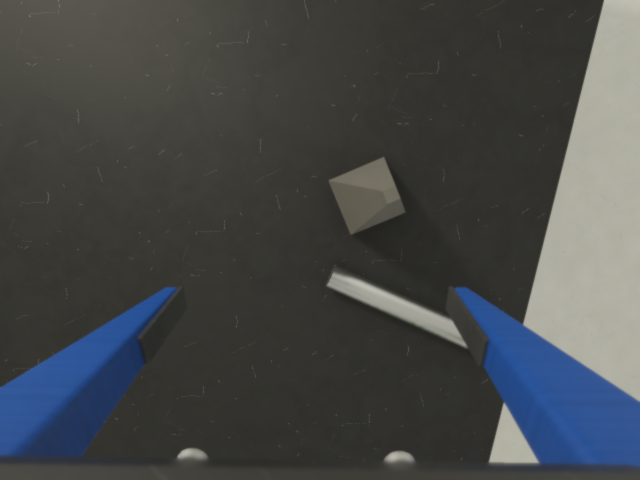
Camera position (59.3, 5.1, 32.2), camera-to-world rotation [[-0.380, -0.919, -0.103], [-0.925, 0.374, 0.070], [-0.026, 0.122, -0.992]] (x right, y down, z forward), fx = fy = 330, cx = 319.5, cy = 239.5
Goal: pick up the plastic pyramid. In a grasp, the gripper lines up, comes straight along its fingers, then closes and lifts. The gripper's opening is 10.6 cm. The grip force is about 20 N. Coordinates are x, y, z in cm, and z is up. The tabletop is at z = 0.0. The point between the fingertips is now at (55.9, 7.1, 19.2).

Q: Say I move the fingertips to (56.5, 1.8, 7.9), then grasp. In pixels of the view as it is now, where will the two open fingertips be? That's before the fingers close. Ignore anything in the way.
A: (311, 218) and (457, 217)

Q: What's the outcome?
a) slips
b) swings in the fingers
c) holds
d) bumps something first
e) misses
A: a
